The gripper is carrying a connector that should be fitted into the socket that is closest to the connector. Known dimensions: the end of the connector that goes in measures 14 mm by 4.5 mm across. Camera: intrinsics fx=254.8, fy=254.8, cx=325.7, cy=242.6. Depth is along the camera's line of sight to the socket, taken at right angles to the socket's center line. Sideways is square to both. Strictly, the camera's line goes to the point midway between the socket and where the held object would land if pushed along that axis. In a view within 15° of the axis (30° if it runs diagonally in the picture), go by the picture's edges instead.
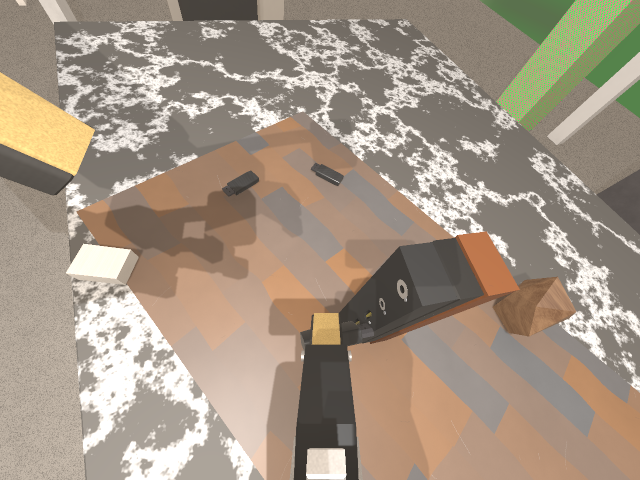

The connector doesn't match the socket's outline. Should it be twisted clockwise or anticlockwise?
anticlockwise
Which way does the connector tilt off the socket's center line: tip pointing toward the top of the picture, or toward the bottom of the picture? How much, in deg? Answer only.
0.0 degrees
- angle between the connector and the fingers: 74.2 degrees
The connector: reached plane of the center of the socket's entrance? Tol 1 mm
yes
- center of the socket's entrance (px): (367, 314)
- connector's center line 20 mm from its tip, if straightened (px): (341, 334)
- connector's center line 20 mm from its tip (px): (341, 334)
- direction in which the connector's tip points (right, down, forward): [0.96, -0.11, 0.25]
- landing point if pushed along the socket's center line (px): (370, 328)
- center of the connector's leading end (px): (369, 328)
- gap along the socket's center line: 0.5 mm
